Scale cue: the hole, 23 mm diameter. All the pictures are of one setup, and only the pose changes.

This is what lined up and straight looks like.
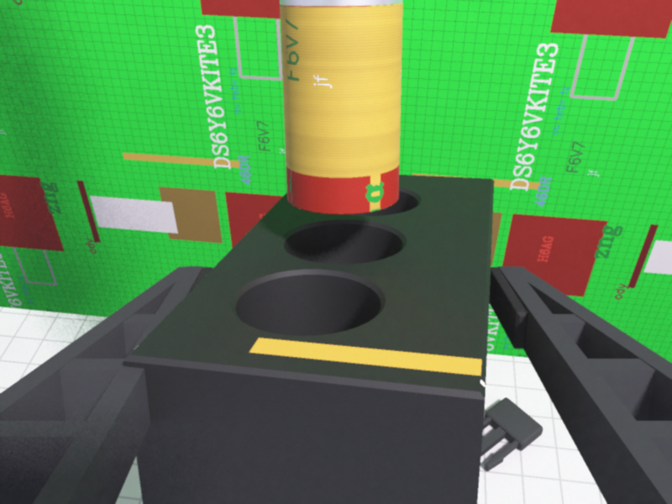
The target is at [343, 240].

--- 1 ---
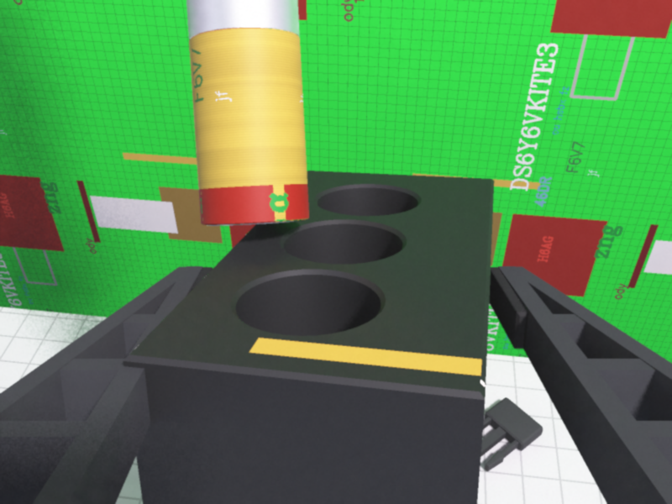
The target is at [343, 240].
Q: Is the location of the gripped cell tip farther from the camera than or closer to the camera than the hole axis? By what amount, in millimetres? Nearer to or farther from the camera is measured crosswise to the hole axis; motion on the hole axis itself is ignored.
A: 3.3 mm farther
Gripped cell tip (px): [255, 222]
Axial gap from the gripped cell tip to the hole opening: 3.0 mm

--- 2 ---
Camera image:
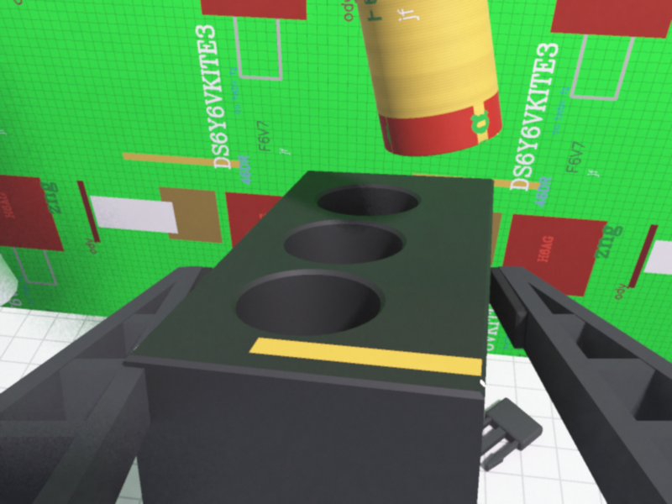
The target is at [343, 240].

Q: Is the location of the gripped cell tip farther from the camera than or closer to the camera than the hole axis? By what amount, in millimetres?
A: 1.7 mm closer
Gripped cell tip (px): [442, 137]
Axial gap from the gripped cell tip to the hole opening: 20.5 mm

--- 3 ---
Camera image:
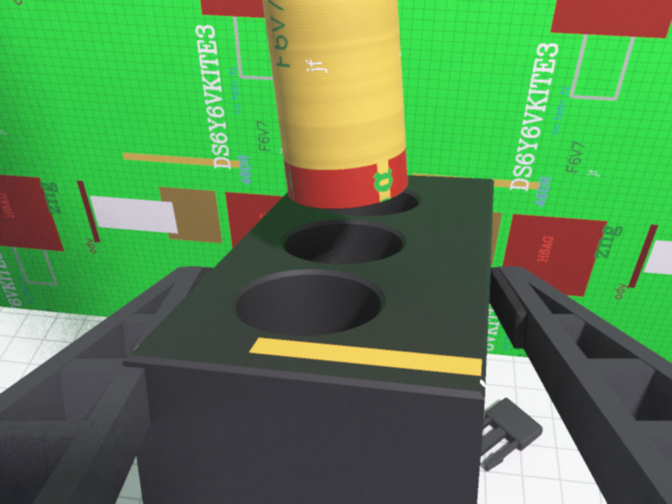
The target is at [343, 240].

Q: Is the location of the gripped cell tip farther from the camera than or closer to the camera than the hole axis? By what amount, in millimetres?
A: 9.0 mm closer
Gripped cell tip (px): [347, 188]
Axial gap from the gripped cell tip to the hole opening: 13.0 mm

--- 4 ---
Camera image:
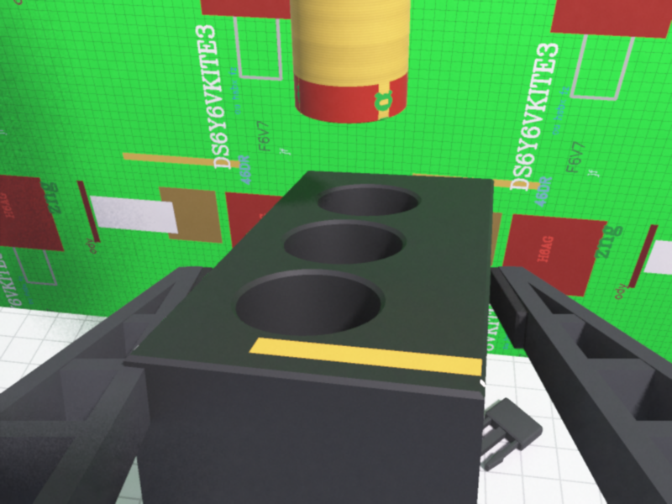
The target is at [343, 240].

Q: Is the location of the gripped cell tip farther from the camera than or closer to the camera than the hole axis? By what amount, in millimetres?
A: 5.9 mm farther
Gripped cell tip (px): [350, 104]
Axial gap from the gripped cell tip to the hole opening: 24.9 mm

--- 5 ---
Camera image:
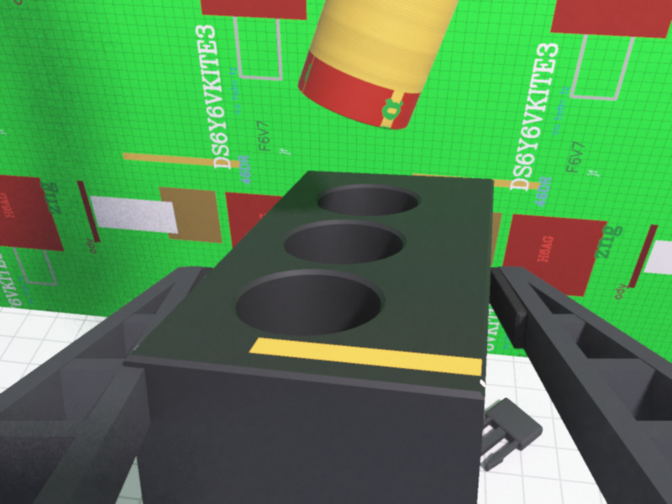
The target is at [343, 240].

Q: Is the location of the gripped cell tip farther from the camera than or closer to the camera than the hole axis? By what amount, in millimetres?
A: 0.5 mm closer
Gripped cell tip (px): [352, 106]
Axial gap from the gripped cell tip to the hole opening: 25.8 mm

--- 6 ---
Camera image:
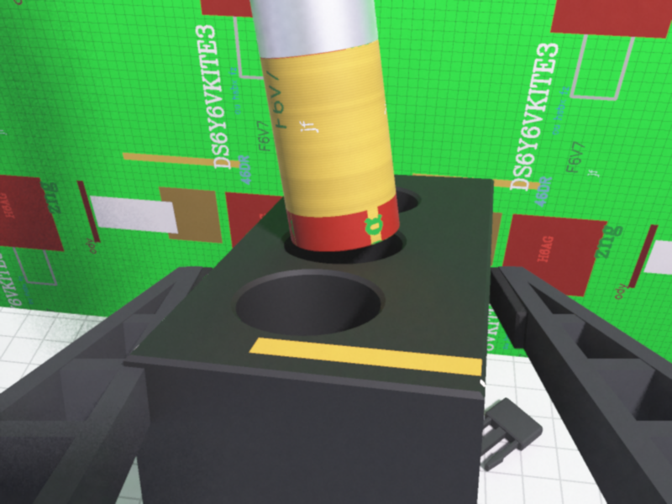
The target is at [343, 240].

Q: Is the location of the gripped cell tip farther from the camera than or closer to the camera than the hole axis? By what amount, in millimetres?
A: 0.6 mm farther
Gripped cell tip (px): [345, 232]
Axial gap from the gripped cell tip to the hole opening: 1.4 mm

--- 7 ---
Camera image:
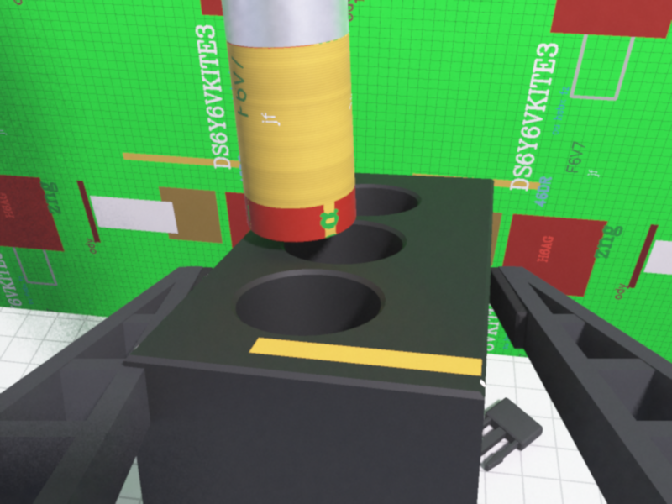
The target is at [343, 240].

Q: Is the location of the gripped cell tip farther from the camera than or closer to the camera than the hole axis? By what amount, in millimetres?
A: 2.1 mm farther
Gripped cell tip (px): [302, 219]
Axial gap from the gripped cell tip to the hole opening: 3.7 mm
